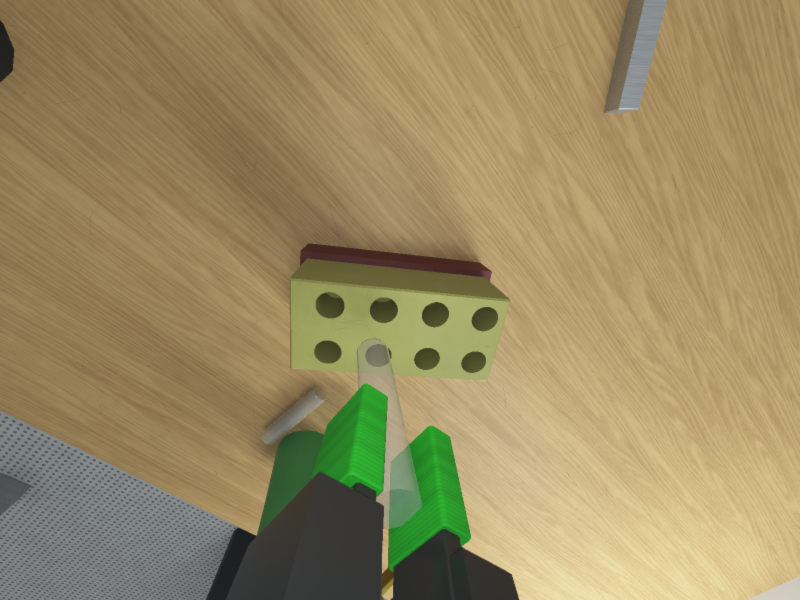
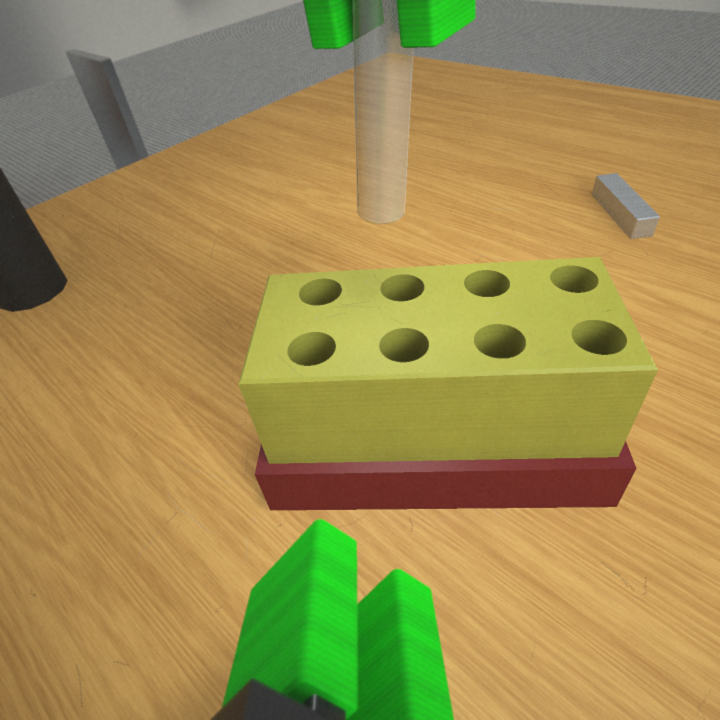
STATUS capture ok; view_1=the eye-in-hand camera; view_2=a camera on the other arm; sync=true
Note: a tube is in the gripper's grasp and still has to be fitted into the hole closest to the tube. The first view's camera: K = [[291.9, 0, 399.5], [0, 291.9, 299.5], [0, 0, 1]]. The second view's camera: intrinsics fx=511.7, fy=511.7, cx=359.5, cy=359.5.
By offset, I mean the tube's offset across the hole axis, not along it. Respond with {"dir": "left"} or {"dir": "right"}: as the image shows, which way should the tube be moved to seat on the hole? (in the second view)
{"dir": "right"}

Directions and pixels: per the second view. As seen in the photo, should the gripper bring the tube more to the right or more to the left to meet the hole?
It should bring it more to the right.

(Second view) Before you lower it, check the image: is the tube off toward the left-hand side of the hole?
Yes

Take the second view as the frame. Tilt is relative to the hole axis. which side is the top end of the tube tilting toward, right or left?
right

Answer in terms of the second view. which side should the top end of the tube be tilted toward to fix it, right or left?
left

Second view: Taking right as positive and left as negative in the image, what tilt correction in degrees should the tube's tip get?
4.5°

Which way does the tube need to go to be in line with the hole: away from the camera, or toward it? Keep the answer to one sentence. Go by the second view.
It needs to go away from the camera.

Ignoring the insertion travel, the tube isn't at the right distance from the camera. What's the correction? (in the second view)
Move it farther from the camera.
